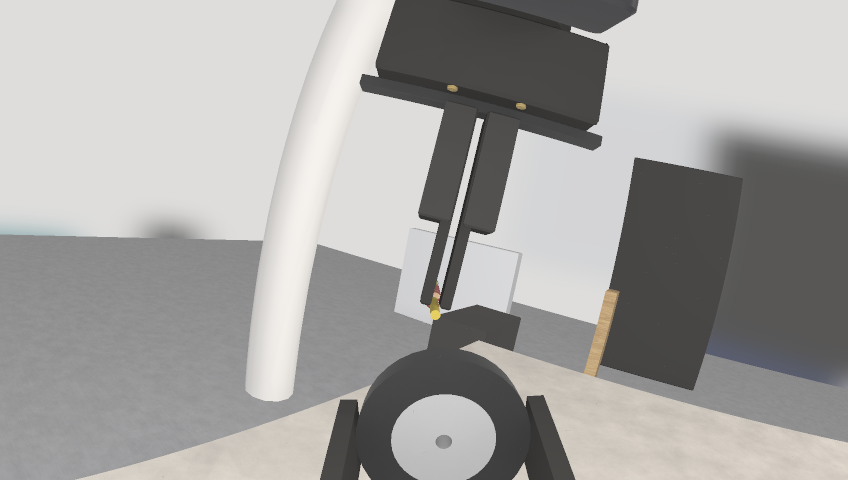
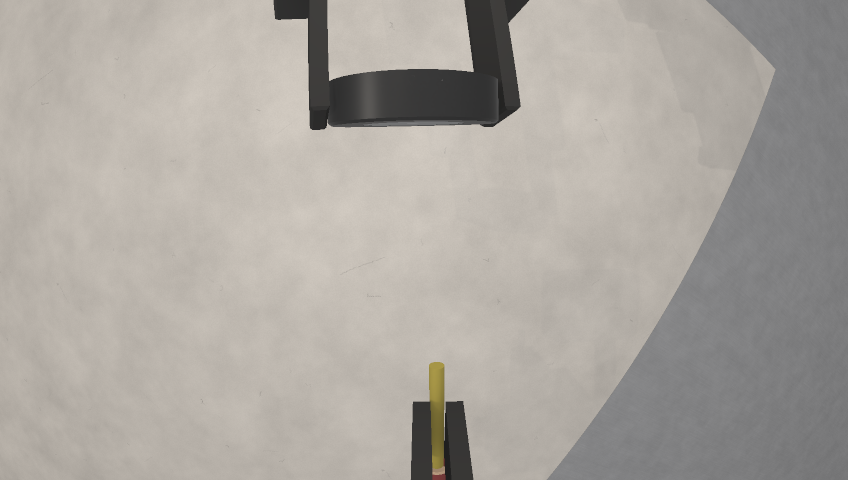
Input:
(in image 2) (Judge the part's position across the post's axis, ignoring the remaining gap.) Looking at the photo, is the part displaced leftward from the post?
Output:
Yes
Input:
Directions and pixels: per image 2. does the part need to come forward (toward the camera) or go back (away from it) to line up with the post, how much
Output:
forward, 20.4 mm
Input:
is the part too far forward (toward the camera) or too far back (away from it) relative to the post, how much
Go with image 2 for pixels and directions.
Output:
too far back, 20.4 mm
